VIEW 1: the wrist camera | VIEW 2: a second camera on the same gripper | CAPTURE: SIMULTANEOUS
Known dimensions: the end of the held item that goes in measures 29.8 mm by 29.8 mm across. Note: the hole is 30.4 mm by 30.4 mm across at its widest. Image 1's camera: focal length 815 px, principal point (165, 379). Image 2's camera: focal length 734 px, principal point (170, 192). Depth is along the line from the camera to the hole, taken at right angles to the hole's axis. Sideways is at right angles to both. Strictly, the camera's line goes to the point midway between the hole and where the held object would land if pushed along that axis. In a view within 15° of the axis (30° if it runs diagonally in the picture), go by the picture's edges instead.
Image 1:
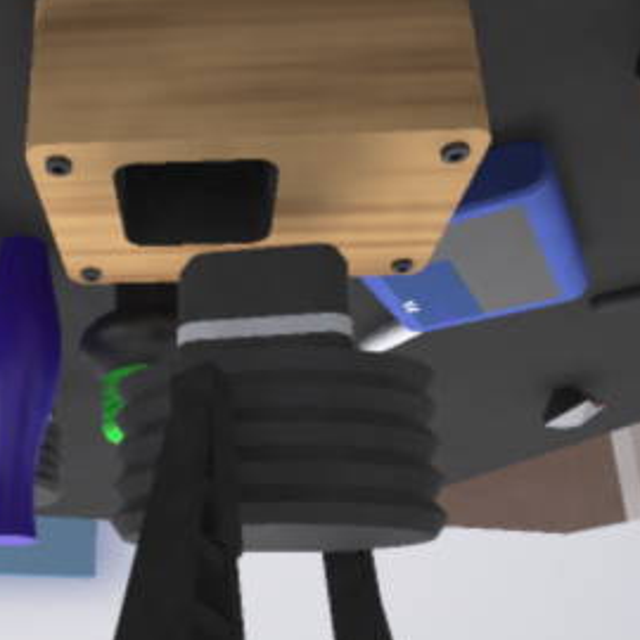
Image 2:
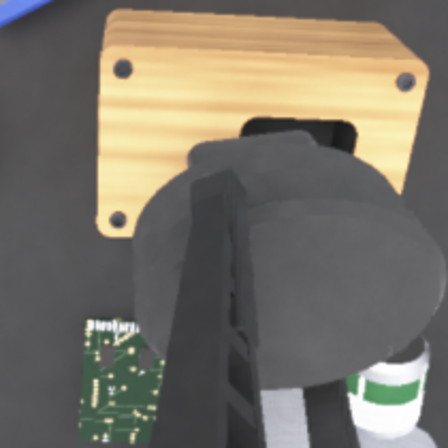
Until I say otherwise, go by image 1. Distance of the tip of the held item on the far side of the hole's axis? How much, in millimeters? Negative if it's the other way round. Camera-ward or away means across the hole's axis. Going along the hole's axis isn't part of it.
+3.0
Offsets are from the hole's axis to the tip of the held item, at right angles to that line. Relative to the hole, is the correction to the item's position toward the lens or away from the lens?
Toward the lens
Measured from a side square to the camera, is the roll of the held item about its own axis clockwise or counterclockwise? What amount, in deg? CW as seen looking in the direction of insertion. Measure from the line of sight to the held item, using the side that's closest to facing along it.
5° counterclockwise
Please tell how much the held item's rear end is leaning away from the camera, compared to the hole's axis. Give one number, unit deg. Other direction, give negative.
+1
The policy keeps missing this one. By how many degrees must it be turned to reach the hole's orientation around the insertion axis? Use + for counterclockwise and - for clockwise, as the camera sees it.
-9°
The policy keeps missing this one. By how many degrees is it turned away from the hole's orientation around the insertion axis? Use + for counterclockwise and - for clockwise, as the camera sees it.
9°
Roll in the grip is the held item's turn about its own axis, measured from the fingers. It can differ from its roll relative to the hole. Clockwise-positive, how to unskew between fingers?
-24°
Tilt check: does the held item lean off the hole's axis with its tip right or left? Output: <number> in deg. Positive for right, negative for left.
+1
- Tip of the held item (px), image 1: (267, 279)
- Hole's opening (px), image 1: (196, 206)
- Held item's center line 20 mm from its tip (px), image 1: (270, 379)
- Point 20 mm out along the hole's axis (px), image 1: (198, 300)
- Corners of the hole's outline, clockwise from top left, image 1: (109, 163), (281, 157), (269, 243), (126, 247)
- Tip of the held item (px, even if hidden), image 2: (251, 188)
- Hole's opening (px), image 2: (293, 172)
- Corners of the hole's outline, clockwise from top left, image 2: (241, 115), (361, 120), (340, 224), (229, 220)
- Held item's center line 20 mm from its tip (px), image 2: (266, 229)
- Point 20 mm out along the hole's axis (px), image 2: (308, 209)
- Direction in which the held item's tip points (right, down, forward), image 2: [-0.06, -0.44, 0.89]
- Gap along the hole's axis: 14.9 mm
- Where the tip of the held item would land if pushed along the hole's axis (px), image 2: (243, 161)
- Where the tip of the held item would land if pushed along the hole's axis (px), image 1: (264, 211)
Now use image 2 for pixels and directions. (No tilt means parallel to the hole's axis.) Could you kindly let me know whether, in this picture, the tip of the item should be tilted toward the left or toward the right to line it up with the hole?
The tip should be tilted toward the right.
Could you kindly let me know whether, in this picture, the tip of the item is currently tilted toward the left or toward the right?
The tip is tilted toward the left.
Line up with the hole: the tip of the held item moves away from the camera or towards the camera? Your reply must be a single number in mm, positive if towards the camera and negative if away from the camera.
-7.8
